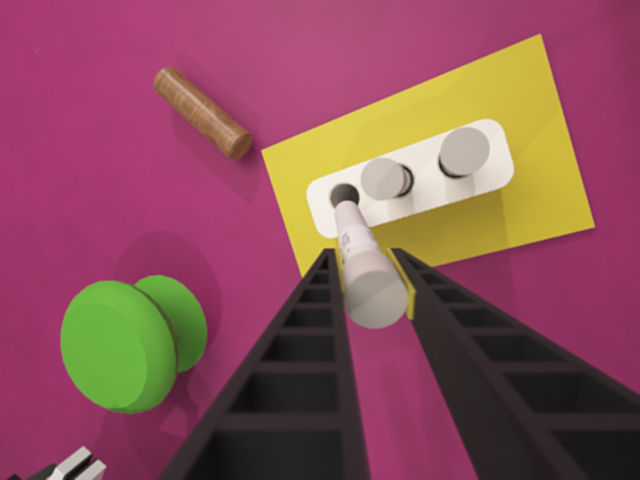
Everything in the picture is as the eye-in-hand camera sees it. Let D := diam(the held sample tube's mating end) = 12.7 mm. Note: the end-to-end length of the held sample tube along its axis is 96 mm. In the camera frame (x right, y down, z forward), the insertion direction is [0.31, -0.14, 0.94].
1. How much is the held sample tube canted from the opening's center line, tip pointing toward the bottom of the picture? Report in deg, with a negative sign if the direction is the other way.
-8
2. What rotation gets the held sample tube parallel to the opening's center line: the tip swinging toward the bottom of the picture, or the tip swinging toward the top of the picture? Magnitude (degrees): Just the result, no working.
8° down
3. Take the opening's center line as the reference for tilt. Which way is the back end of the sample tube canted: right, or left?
It's canted right.
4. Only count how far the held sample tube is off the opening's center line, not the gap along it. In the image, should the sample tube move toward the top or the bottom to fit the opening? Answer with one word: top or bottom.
top
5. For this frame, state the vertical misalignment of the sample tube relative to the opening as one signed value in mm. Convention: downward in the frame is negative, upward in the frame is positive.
-6.7 mm
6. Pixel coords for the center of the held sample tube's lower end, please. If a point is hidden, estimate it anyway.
(347, 213)
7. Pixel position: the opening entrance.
(344, 198)
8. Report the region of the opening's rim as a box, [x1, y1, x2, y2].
[329, 183, 359, 213]
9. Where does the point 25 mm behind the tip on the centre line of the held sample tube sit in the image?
(351, 225)
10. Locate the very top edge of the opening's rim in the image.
(344, 183)
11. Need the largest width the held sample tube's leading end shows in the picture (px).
23
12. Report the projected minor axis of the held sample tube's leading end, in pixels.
22
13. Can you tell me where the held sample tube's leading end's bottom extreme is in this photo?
(346, 224)
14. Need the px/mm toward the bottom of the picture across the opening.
1.9
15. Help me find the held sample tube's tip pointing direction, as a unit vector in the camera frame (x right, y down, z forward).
[0.00, -0.29, 0.96]
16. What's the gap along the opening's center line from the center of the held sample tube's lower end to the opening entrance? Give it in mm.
Hard to tell from nearly end-on: about 0 to 18 mm. A look from the side would settle it.
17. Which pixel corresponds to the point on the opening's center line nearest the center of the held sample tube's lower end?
(339, 199)
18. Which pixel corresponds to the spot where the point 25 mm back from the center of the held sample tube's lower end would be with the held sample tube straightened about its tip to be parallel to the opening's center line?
(333, 217)
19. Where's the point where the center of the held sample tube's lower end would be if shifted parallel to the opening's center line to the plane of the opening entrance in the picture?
(351, 211)
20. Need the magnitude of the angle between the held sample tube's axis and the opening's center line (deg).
20
